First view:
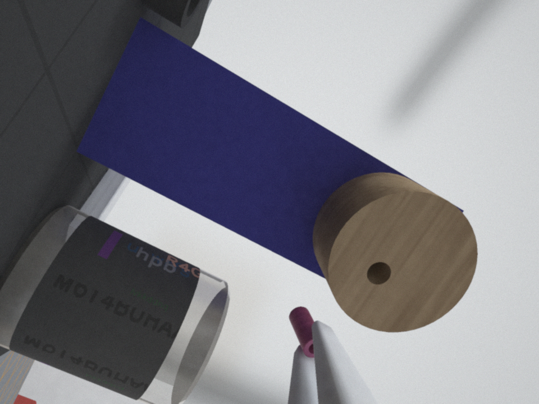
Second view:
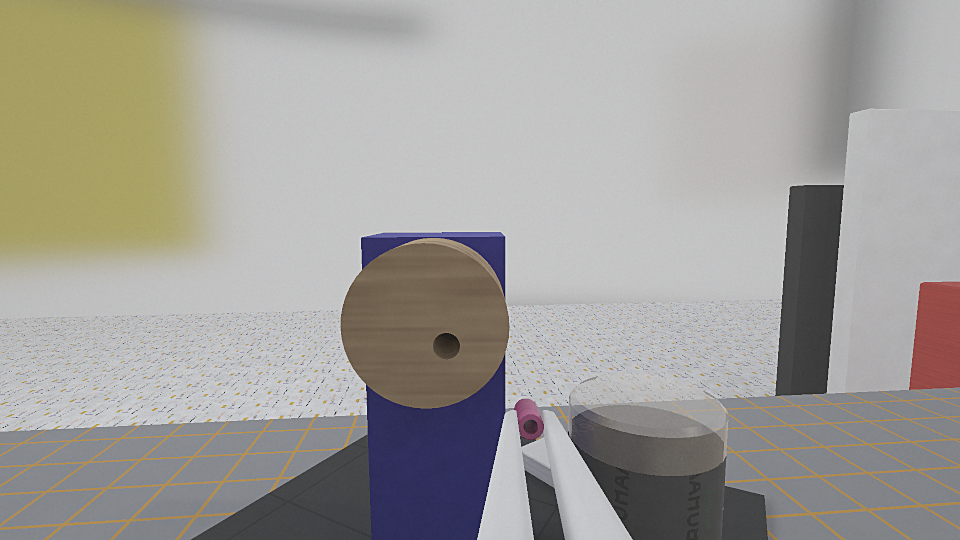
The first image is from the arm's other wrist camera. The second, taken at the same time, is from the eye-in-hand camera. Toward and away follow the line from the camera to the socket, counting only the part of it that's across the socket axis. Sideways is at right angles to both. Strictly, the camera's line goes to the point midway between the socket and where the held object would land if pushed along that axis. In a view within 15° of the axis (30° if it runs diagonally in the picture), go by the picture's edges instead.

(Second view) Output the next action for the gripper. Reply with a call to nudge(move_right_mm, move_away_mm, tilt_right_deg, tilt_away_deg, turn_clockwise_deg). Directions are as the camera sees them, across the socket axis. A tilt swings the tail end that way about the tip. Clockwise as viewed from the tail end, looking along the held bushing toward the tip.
nudge(-21.4, -17.1, 0, 9, 0)
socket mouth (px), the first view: (378, 273)
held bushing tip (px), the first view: (299, 315)
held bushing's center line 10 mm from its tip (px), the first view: (309, 336)
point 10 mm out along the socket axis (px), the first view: (390, 288)
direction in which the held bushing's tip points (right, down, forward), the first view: [-0.21, -0.33, 0.92]
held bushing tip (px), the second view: (525, 410)
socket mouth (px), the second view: (446, 346)
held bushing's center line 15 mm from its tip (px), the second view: (530, 426)
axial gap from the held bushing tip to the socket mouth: 5 mm
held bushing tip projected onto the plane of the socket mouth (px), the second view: (524, 402)
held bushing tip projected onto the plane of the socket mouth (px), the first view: (296, 307)

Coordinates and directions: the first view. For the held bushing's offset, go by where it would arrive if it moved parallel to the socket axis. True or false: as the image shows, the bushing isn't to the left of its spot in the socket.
False
